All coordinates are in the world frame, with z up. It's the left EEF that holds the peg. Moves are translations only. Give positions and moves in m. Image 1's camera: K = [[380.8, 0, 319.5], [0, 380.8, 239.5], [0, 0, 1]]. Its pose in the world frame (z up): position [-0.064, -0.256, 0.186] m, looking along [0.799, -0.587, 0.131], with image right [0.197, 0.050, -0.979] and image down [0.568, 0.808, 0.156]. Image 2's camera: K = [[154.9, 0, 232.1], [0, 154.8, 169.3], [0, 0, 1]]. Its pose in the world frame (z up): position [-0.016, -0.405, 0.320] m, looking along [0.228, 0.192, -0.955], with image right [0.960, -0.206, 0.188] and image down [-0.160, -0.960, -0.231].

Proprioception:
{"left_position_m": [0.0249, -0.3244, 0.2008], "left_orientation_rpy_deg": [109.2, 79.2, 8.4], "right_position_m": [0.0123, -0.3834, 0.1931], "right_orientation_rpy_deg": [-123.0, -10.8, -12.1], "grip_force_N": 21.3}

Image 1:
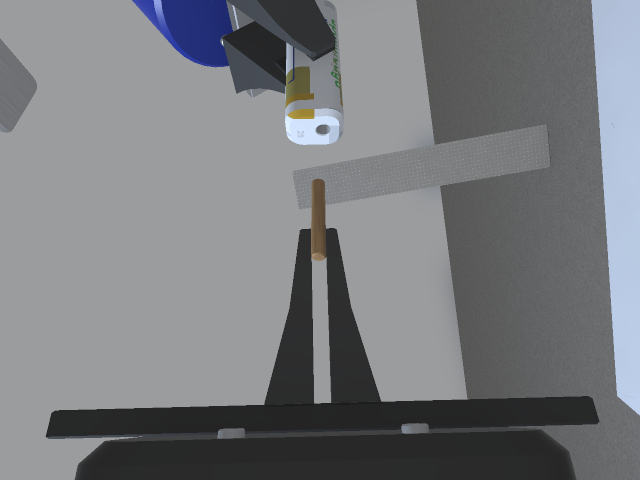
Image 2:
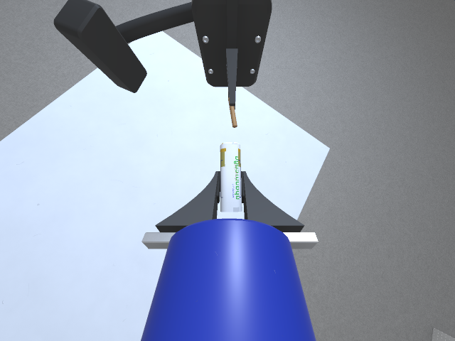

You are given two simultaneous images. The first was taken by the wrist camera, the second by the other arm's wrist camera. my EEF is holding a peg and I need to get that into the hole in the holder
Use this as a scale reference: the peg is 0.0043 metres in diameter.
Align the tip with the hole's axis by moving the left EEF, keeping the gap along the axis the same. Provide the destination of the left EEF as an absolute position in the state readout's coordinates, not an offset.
[0.0208, -0.3234, 0.1978]
